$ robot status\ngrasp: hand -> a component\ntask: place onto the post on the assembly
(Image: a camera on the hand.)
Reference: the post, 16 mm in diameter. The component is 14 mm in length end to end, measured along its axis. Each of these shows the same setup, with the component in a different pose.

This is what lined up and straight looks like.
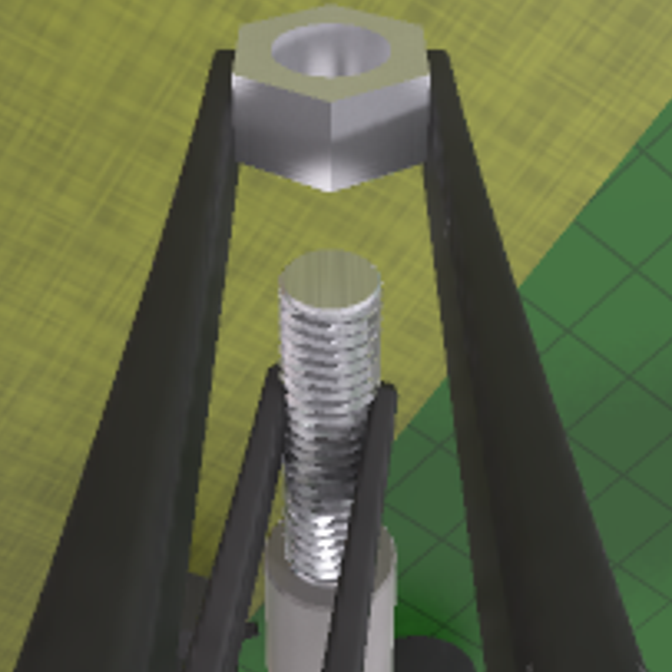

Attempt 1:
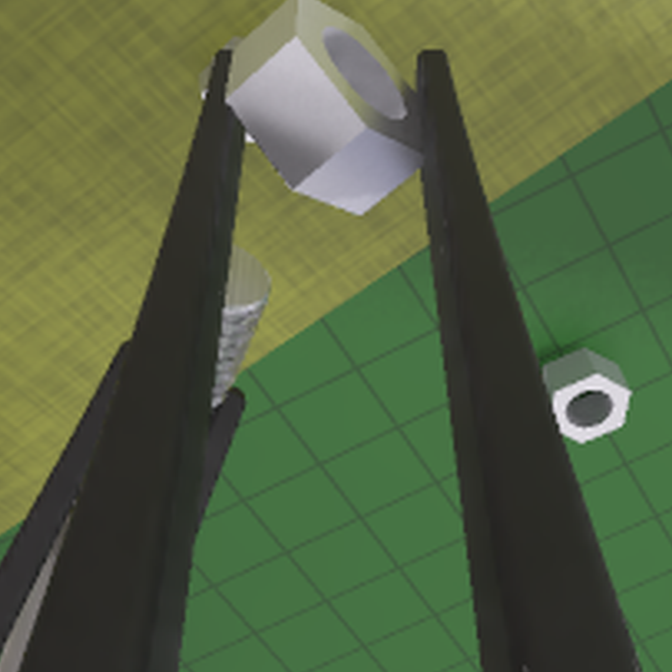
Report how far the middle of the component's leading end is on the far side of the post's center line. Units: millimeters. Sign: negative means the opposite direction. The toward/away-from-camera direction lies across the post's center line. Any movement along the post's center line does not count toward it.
+5.9
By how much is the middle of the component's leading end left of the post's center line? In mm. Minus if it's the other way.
-2.3
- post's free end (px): [221, 271]

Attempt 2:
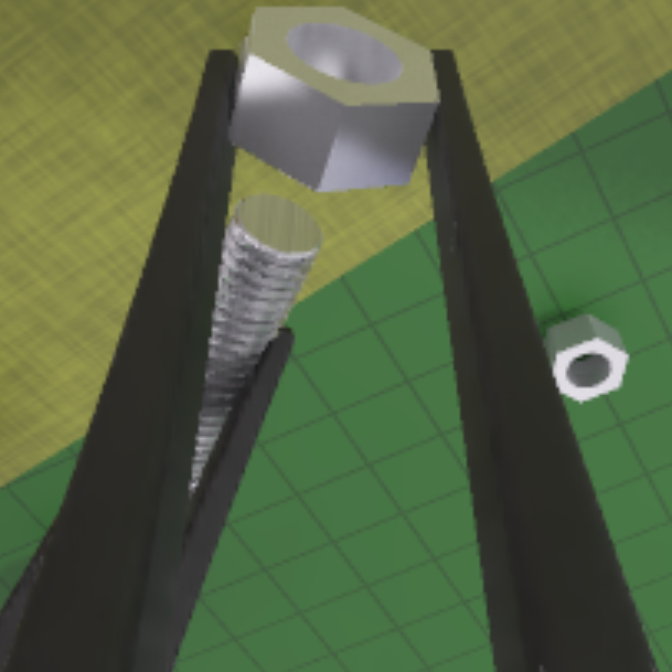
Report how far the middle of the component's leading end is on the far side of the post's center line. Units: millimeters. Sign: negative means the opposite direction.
-16.6
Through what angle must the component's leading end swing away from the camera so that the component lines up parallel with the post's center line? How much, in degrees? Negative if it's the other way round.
+1
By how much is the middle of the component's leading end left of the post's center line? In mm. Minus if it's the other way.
+0.4
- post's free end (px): [280, 223]

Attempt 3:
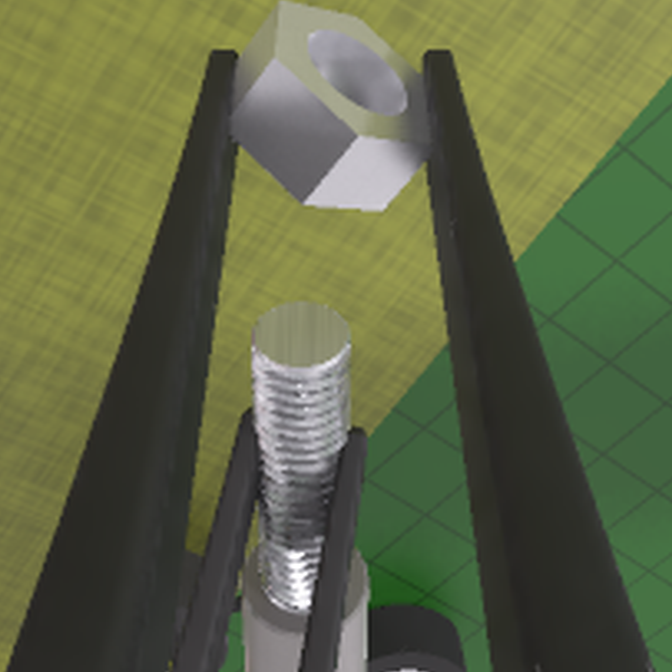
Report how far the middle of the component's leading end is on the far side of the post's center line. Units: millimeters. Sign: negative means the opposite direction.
+1.9
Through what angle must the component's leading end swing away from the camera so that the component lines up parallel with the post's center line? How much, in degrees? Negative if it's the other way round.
-4
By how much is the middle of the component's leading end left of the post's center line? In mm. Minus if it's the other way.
-0.9
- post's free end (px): [300, 333]

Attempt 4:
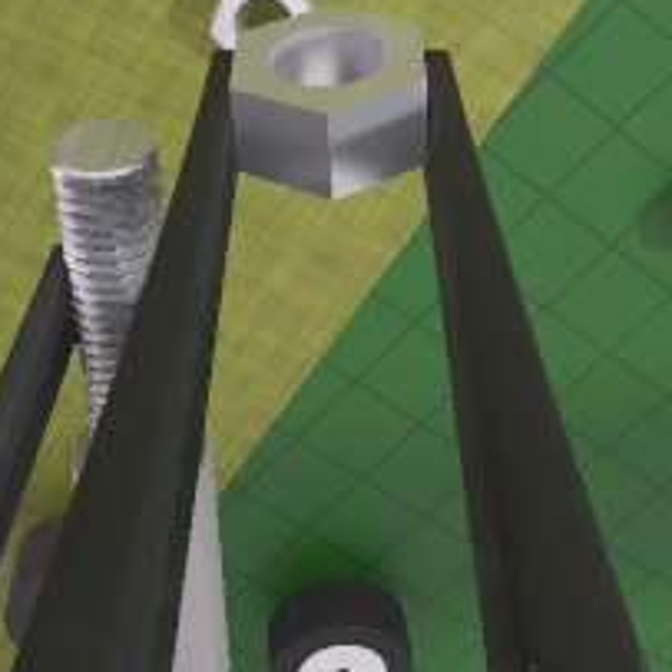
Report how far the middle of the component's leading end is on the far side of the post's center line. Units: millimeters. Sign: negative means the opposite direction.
-4.7
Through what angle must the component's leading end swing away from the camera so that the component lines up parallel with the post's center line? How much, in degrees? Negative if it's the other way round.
-2
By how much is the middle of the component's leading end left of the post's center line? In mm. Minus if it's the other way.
-32.3
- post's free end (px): [103, 144]

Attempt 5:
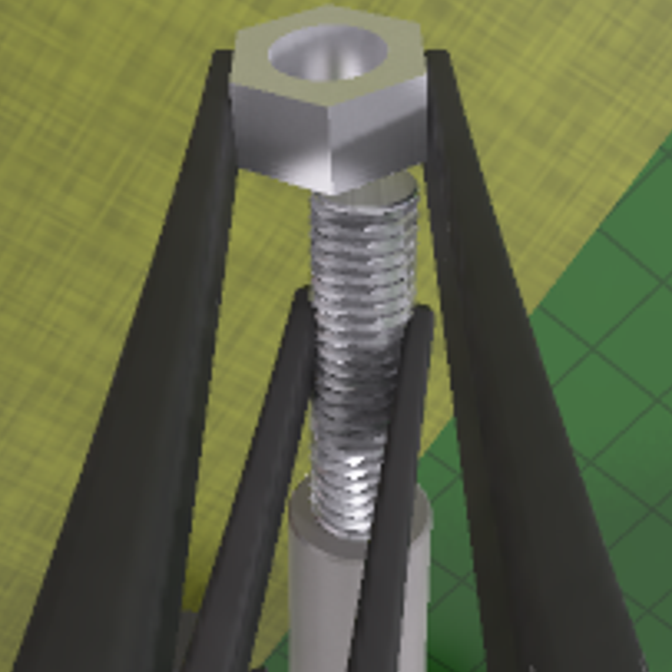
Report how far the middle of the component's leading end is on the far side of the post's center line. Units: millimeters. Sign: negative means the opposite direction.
+1.7
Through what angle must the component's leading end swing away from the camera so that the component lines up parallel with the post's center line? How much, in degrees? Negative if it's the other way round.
-6
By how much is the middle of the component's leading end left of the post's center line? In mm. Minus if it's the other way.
+4.5
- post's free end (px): [364, 181]

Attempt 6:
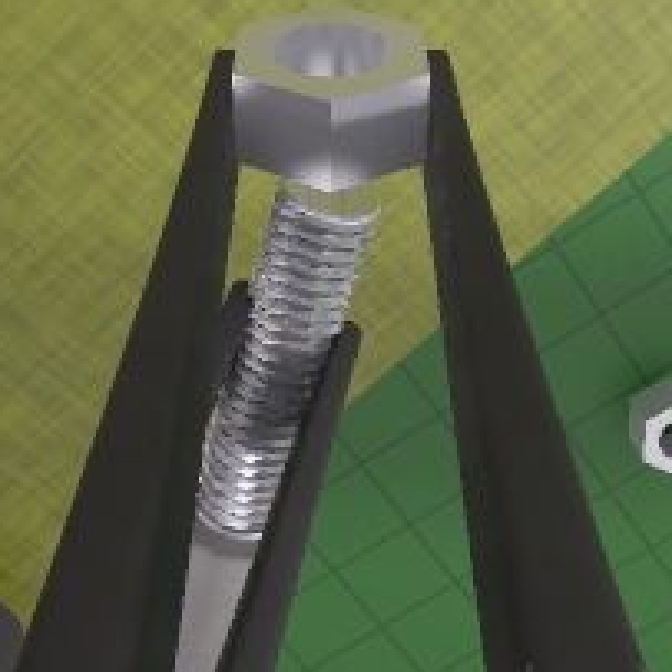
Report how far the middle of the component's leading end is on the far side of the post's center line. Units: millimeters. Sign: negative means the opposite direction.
-3.0
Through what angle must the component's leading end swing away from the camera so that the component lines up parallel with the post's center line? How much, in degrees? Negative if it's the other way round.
-9
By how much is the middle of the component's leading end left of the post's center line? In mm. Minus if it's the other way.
+2.2
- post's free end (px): [330, 191]

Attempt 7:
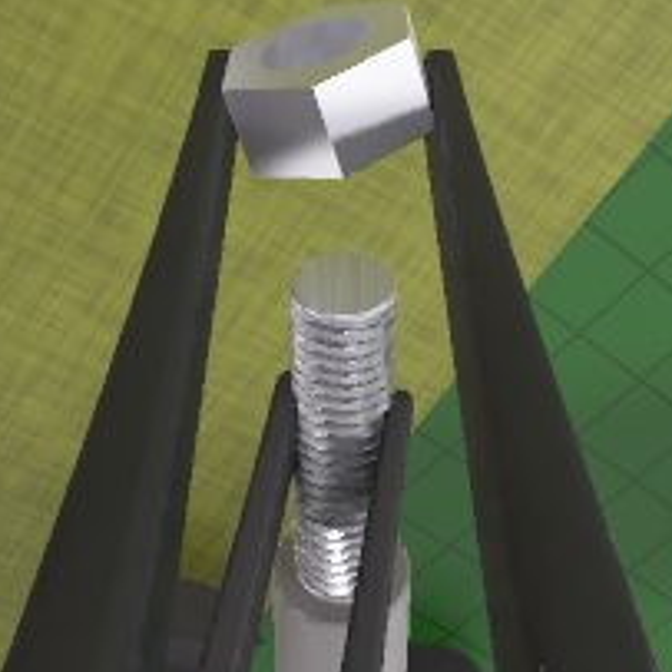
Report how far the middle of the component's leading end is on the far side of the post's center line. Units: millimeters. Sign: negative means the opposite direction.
+6.3
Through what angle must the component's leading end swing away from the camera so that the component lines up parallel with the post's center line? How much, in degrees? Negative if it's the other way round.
+5
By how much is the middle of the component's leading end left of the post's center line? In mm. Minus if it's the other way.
+0.1
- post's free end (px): [344, 281]
